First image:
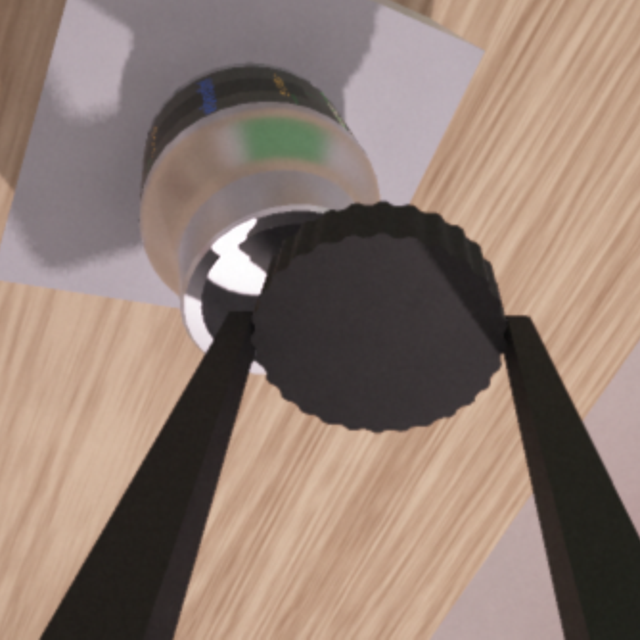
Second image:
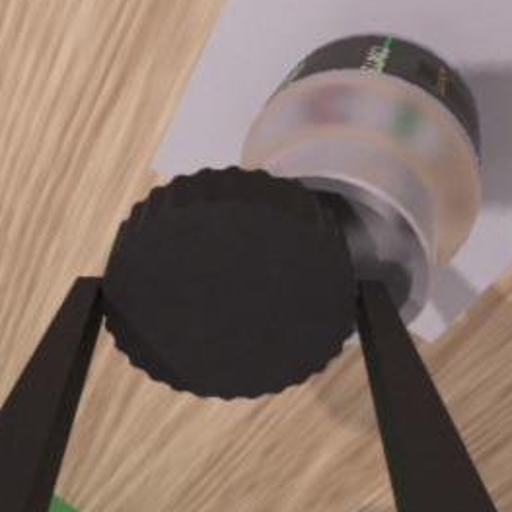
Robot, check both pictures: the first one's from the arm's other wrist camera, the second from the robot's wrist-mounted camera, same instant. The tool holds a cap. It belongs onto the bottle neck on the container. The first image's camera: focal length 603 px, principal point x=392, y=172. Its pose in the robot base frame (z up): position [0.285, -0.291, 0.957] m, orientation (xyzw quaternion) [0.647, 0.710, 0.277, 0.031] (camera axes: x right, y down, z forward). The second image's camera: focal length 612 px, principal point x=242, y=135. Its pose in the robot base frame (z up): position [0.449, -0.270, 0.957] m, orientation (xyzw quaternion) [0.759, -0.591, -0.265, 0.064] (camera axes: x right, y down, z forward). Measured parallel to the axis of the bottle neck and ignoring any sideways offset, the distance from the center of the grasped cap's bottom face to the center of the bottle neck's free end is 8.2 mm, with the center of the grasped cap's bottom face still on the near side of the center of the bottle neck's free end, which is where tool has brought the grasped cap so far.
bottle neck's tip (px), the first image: x=289, y=297
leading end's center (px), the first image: x=380, y=304
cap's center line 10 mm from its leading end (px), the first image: x=379, y=336
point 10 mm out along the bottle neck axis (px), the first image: x=297, y=327
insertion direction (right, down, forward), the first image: [-0.31, -0.43, 0.84]
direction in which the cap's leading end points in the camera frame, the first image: [0.01, -0.45, 0.90]
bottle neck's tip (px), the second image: x=324, y=265
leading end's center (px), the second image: x=231, y=269
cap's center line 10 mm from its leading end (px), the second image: x=229, y=302
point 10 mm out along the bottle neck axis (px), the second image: x=313, y=294
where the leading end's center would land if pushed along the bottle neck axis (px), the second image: x=243, y=247
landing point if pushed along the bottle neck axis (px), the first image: x=369, y=281
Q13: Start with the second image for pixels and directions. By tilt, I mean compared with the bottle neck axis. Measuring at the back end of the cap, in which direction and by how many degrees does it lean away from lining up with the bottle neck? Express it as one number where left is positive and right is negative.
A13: -18°
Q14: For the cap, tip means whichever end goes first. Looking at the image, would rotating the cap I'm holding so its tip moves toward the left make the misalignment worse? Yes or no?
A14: Yes
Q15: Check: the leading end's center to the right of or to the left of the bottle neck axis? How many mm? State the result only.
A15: left, 17.3 mm
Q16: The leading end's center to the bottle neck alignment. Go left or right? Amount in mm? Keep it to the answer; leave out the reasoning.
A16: right, 17.3 mm
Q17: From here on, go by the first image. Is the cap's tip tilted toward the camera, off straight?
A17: No.
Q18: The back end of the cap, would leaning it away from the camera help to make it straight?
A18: Yes
